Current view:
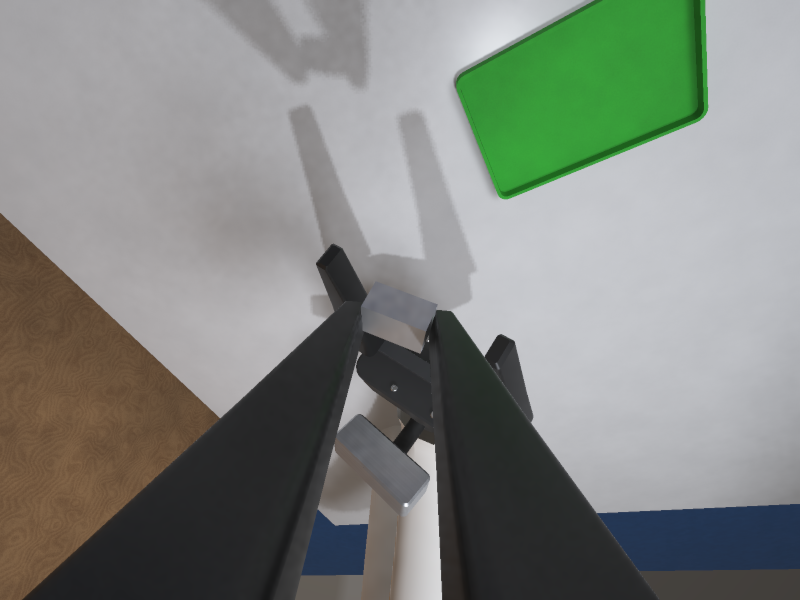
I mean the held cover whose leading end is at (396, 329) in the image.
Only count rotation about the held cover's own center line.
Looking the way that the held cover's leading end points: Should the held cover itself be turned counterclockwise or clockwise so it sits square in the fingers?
counterclockwise

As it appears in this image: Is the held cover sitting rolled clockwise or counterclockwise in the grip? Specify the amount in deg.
clockwise, 18°

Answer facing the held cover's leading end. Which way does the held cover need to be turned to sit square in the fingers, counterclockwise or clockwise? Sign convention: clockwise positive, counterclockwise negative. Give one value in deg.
18
